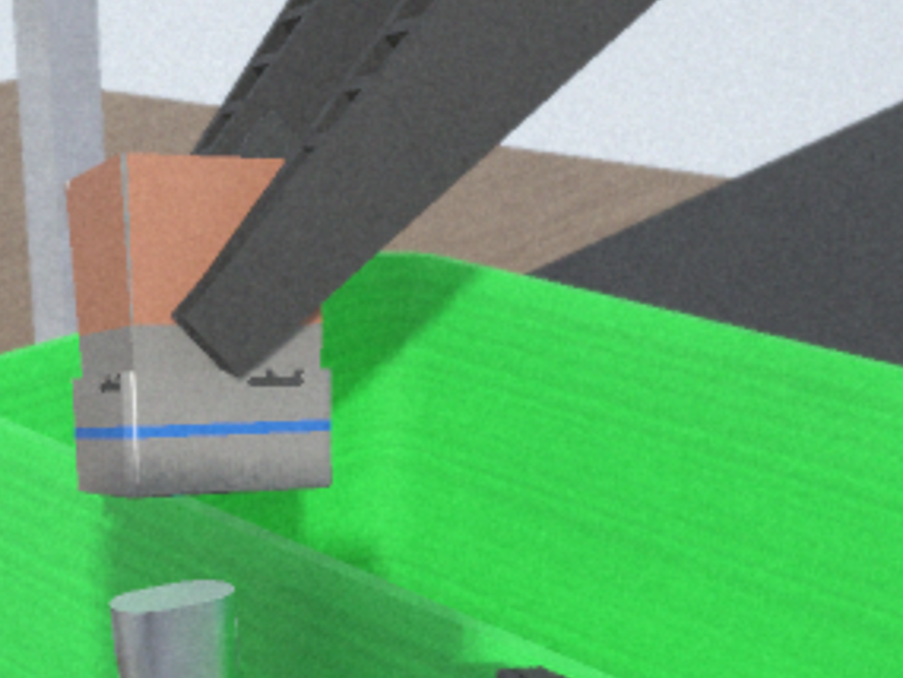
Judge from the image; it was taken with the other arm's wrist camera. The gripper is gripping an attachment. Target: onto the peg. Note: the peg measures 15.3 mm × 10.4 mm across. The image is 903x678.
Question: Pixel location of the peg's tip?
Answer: (172, 595)

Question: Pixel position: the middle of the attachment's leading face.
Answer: (202, 490)

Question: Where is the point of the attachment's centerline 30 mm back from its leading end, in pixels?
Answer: (192, 213)

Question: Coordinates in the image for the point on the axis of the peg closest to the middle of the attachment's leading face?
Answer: (161, 489)

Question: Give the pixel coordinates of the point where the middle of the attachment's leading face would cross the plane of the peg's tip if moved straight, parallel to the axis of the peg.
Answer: (212, 598)

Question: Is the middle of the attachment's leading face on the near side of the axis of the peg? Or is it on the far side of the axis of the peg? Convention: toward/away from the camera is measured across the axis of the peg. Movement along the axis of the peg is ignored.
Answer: Near side

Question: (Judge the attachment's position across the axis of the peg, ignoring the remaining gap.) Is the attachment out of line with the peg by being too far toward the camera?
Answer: Yes

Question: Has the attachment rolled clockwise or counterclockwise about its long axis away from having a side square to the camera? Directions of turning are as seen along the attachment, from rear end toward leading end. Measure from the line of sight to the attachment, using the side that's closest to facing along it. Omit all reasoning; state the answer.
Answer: Counterclockwise

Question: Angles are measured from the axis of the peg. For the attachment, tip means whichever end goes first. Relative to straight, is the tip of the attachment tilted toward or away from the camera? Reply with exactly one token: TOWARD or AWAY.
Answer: TOWARD

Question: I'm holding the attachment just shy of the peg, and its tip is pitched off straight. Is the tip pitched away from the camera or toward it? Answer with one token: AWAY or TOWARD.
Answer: TOWARD

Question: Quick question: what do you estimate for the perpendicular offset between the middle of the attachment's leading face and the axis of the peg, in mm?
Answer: 5 mm
